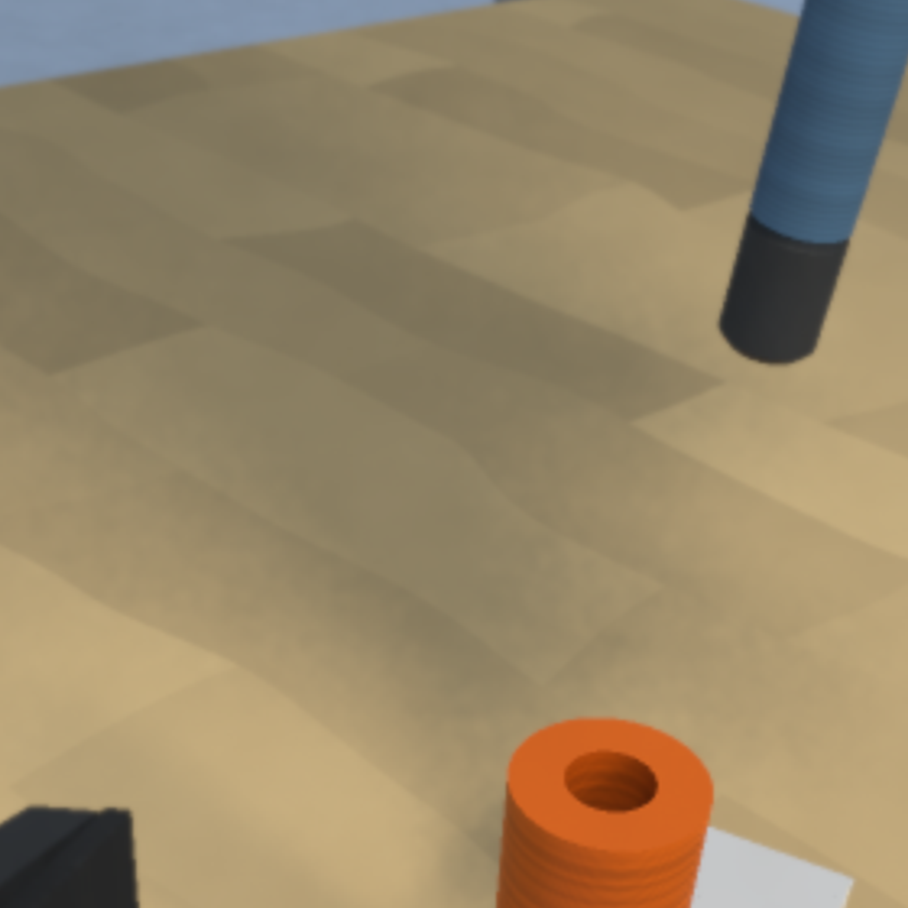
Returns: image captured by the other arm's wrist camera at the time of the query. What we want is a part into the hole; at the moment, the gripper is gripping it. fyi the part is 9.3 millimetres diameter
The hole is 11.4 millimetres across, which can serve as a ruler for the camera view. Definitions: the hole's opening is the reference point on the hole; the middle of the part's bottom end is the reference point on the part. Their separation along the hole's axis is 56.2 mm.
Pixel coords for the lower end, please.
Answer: (764, 344)
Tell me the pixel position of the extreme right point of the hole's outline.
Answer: (657, 788)
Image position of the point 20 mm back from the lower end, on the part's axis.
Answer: (829, 122)
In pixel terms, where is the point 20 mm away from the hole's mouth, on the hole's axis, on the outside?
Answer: (631, 642)
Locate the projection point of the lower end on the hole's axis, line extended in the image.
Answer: (679, 322)
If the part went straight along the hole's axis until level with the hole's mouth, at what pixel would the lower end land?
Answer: (676, 804)
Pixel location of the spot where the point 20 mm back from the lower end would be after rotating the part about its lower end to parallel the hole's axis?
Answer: (808, 112)
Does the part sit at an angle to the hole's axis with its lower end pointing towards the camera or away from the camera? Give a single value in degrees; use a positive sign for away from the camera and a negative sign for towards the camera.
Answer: 4
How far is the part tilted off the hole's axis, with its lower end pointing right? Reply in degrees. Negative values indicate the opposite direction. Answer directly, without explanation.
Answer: -5
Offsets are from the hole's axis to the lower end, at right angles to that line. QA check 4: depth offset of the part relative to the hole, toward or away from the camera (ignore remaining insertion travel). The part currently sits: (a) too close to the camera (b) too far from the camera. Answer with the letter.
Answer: a
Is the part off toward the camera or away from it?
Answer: toward
